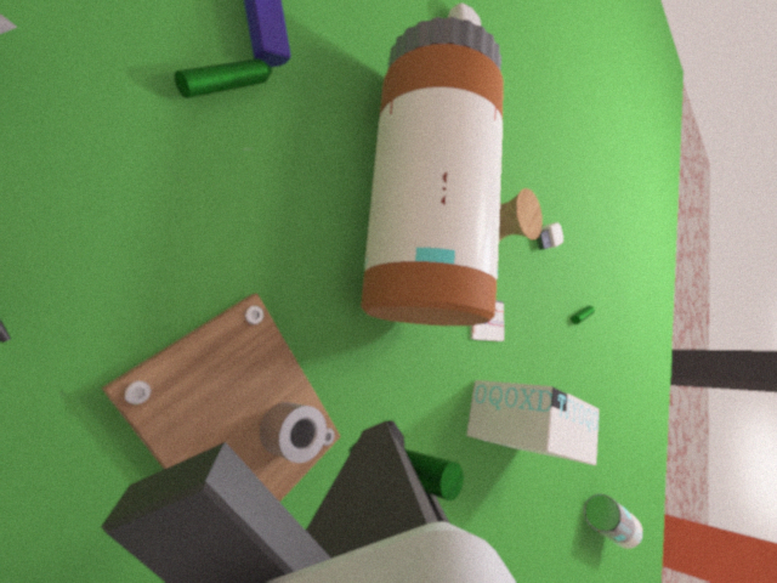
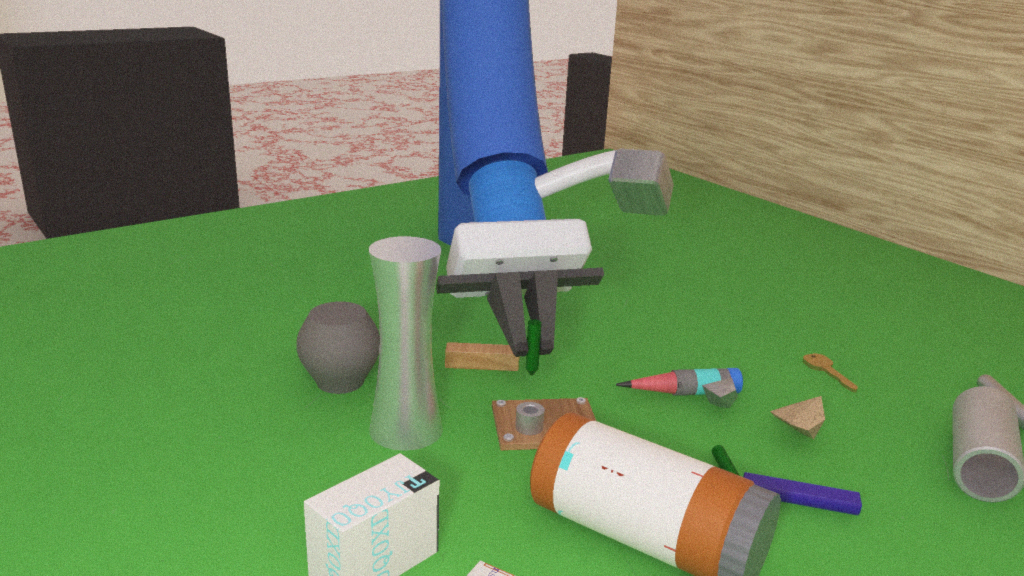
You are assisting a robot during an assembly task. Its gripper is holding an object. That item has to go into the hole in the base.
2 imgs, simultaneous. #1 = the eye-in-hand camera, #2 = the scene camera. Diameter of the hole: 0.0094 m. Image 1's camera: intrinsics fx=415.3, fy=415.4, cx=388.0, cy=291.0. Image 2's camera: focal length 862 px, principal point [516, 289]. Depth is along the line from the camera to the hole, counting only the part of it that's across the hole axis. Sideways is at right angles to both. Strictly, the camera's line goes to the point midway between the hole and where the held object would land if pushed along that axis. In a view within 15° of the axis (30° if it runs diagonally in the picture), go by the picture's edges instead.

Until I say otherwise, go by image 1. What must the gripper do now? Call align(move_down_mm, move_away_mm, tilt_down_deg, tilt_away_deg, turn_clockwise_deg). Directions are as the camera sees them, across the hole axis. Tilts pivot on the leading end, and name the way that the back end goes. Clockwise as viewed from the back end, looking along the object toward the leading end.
align(-0.4, -0.3, 0, 0, 0)
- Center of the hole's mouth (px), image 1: [303, 434]
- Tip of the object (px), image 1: [351, 450]
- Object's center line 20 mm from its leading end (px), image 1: [401, 465]
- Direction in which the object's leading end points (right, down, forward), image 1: [-0.69, 0.08, 0.72]
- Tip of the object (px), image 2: [531, 374]
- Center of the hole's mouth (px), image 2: [530, 409]
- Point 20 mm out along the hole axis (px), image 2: [532, 381]
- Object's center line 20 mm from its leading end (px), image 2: [533, 345]
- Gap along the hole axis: 24.3 mm
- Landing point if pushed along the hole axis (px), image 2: [529, 409]
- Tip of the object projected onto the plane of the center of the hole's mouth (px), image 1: [304, 435]
